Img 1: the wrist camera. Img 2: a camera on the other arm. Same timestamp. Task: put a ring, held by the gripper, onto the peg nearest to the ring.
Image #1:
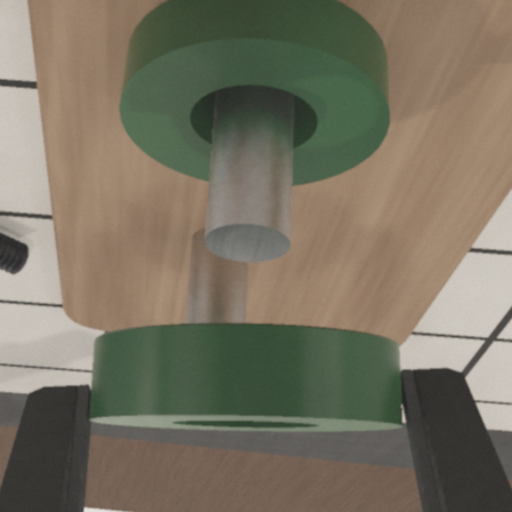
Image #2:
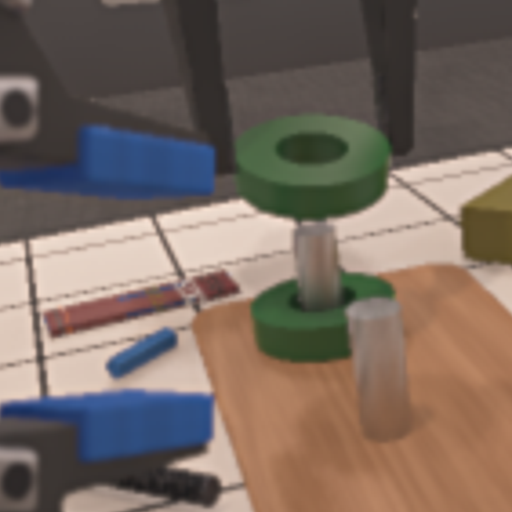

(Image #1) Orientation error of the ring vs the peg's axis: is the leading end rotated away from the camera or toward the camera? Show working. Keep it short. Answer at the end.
If it were straight, the ring would be seen about 70° from end-on
It's seen about 83° from end-on
Its back end leans 83 - 70 = 13° away from the camera, so its leading end points toward the camera
So: Toward

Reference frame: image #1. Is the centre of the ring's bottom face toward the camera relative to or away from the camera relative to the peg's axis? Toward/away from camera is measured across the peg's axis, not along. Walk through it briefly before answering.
Image #1: leading end at [246, 344], peg at [247, 243]
Image #2: leading end at [312, 183], peg at [313, 229]
Let g be the gap along the axis, d the offset away from image #1's camera, and s the offset to the right in image #1
s ≈ 0.6 mm
In image #1 it looks 14.3 mm out along the axis: 0.9 g + 0.44 d = 14.3
In image #2 it looks 13.0 mm out along the axis: 0.95 g - 0.3 d + 0.08 s = 13.0
Solving: g = 14.5 mm, d = 2.8 mm
So: Away

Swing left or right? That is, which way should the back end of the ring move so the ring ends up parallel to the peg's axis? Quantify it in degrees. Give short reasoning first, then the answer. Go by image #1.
Leading end at [246, 344]
10 mm back along its center line: [245, 417]
If it were straight, that would be at [242, 413]
The difference has a component of 2.8 px right
At about 7.19 px/mm, that's 2.8 / 7.19 = 0.4 mm
Its back end leans asin(0.4 / 10) = 2° that way, so its leading end points left
So: Left, 2°
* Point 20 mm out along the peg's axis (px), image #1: [240, 374]
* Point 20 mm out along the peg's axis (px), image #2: [304, 162]
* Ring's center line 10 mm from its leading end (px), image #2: [311, 151]
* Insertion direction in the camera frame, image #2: [0.11, 0.92, 0.37]
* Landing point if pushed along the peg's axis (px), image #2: [318, 231]
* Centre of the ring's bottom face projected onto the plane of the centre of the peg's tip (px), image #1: [250, 252]

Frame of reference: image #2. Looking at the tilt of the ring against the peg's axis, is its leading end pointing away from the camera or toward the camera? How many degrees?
Away, 12°

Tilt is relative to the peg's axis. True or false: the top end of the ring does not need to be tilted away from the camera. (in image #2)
False
